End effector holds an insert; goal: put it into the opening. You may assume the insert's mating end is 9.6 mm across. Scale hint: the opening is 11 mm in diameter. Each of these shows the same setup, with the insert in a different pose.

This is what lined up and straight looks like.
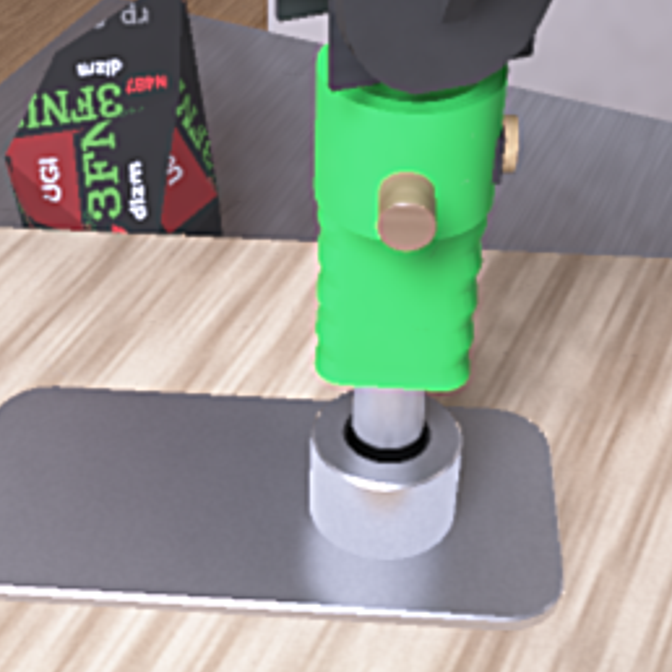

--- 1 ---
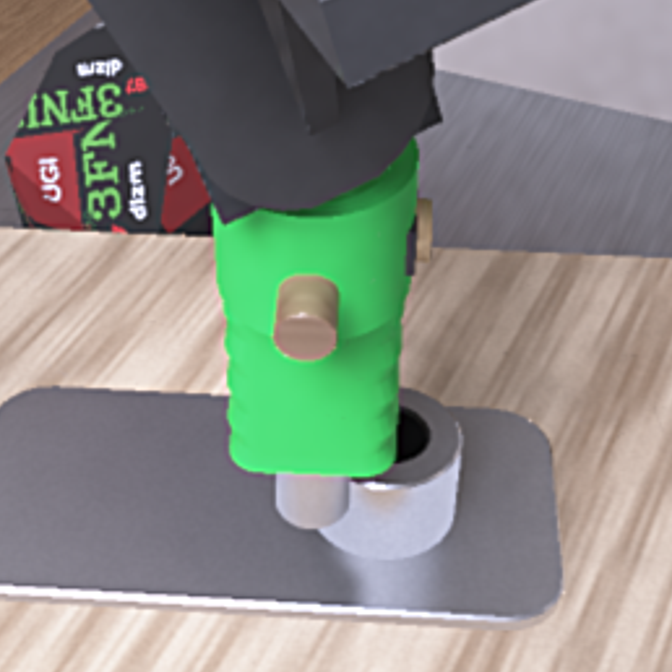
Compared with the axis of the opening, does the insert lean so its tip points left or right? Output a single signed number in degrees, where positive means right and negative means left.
+1

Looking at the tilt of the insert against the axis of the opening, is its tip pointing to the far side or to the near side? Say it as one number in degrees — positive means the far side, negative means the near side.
+4

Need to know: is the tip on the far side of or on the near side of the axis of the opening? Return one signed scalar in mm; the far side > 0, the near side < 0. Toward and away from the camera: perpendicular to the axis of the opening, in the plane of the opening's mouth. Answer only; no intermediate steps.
-15.3
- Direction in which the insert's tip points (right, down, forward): [0.01, 0.73, 0.69]

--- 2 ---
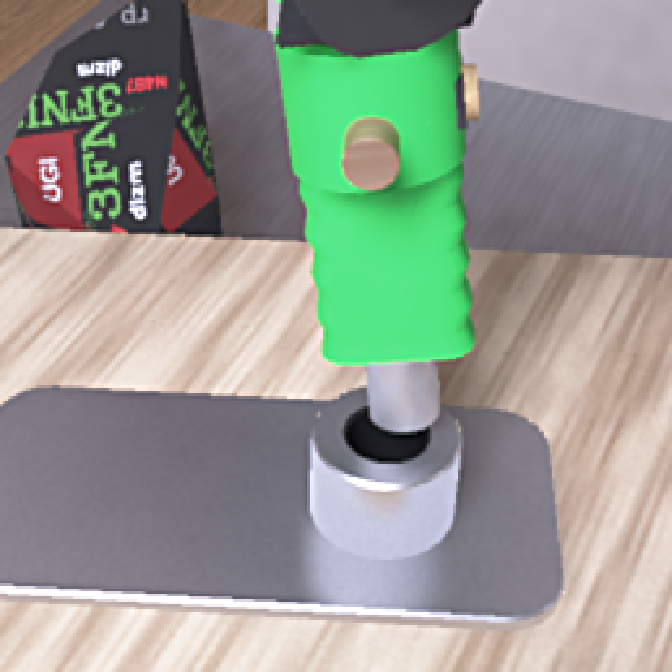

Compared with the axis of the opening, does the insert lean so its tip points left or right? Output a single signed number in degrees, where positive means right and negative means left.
+8

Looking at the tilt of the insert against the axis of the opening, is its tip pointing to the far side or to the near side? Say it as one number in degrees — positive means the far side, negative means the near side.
-8

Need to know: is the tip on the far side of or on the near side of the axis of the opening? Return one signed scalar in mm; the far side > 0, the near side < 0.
+1.1
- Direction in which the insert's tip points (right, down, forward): [0.13, 0.85, 0.51]

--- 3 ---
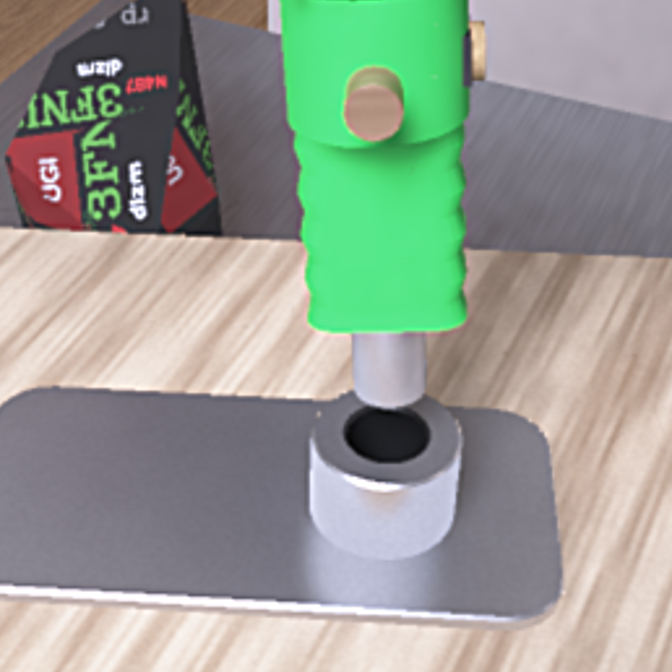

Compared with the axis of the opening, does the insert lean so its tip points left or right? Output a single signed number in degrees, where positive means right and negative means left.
+6

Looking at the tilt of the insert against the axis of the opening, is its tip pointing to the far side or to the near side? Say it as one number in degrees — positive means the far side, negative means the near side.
-9

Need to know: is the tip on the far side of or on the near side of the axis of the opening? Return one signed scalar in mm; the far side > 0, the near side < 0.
-2.2
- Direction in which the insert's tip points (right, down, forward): [0.08, 0.87, 0.49]

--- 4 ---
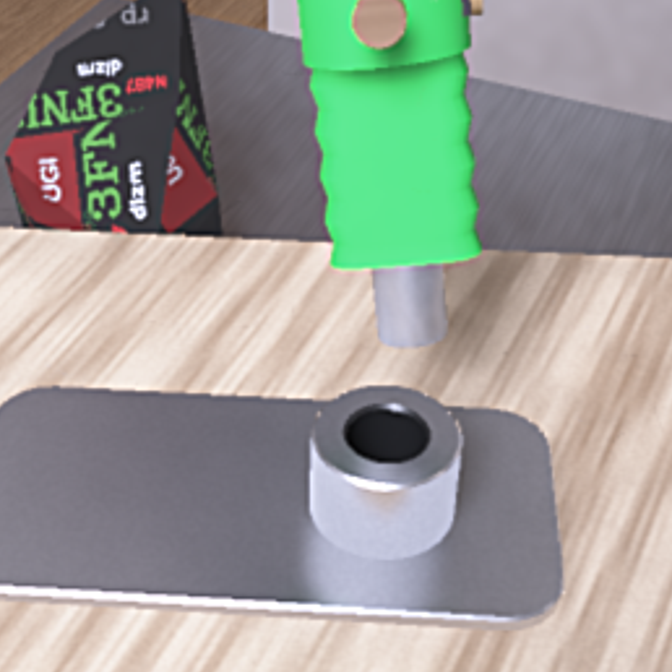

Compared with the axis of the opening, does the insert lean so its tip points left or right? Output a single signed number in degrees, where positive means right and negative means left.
+9

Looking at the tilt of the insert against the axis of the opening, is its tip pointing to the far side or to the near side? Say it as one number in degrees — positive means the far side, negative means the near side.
-20

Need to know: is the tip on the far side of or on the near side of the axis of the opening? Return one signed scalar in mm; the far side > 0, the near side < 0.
+8.1
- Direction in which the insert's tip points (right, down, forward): [0.12, 0.94, 0.32]

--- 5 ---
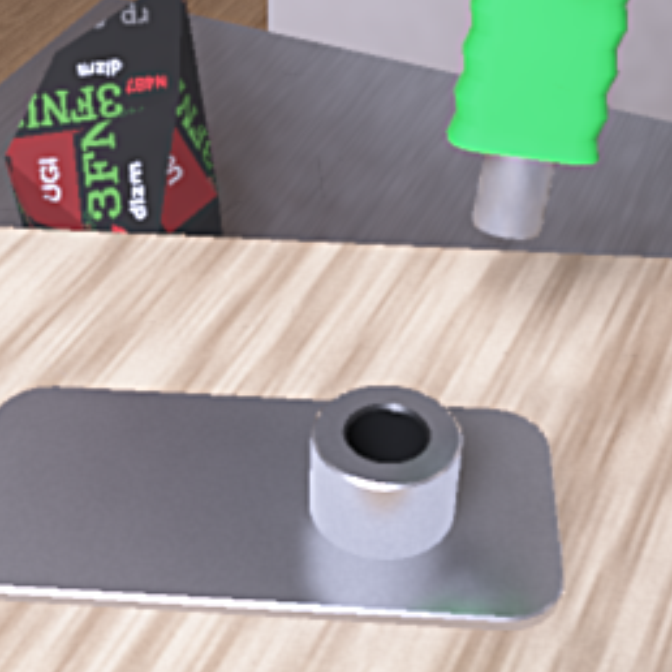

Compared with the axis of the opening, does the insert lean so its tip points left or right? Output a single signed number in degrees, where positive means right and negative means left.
-4

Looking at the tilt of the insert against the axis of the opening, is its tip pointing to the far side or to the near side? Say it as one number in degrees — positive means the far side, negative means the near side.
-15

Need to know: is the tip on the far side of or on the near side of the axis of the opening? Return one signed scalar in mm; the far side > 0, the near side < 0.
+21.6
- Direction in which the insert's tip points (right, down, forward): [-0.12, 0.90, 0.42]

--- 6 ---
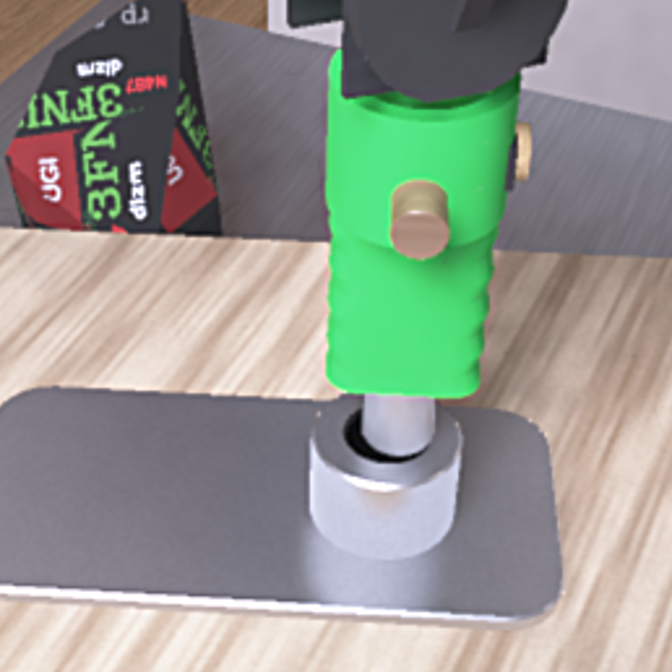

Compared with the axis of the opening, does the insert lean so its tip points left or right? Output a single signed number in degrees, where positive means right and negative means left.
0

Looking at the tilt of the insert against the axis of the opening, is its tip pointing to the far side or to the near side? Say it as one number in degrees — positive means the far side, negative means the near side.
0

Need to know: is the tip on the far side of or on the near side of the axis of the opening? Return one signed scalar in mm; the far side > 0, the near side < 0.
-0.7
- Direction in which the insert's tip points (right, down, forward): [0.00, 0.77, 0.64]

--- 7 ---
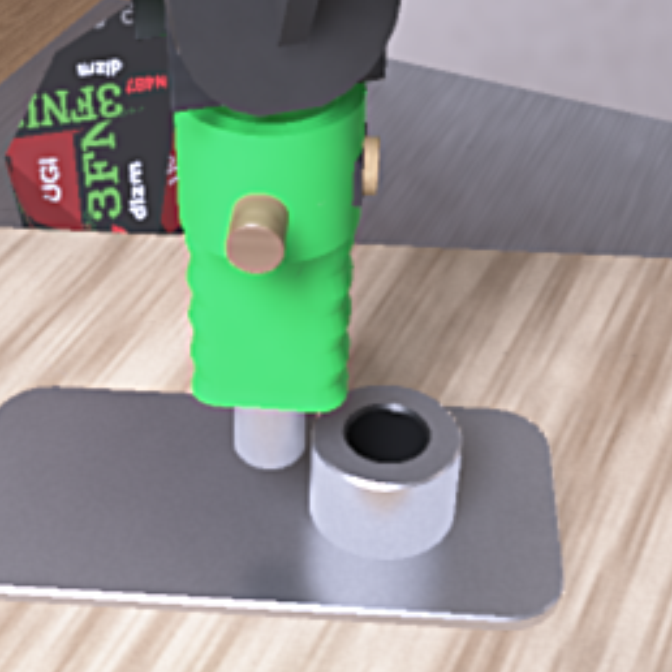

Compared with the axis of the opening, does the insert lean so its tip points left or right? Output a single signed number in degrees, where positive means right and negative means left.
0

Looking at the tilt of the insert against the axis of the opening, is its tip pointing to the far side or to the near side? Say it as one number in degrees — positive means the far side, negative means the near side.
0

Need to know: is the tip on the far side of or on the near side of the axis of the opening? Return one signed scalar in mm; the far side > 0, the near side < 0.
-3.7
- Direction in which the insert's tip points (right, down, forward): [0.00, 0.77, 0.64]
